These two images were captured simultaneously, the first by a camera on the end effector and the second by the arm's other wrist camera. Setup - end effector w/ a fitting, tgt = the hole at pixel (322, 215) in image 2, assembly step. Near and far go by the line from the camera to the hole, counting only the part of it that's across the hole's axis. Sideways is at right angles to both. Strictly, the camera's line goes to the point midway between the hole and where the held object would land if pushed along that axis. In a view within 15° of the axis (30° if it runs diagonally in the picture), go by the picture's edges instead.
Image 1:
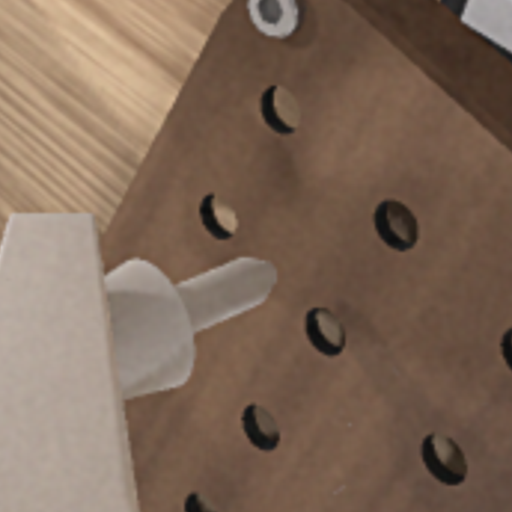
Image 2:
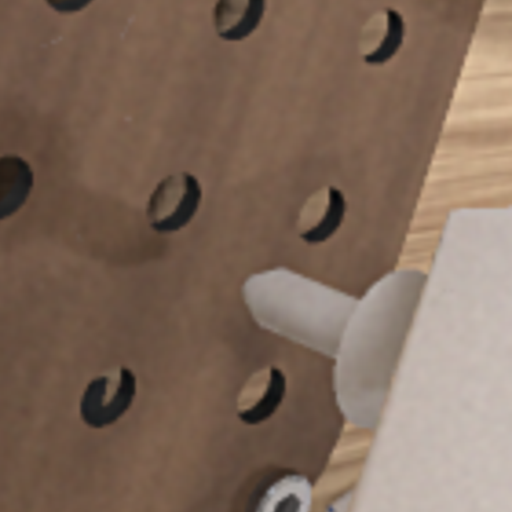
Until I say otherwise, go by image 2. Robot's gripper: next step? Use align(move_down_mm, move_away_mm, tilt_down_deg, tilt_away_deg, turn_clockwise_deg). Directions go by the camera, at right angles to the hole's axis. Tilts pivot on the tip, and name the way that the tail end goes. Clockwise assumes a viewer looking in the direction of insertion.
align(-7.9, 7.6, 8, -4, 0)
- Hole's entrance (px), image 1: (217, 216)
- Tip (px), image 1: (270, 272)
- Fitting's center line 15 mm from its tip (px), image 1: (152, 322)
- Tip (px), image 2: (251, 288)
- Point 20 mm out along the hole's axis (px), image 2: (475, 310)
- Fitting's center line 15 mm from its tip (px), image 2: (389, 347)
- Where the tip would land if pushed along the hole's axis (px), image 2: (215, 263)
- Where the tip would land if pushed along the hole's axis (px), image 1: (301, 255)
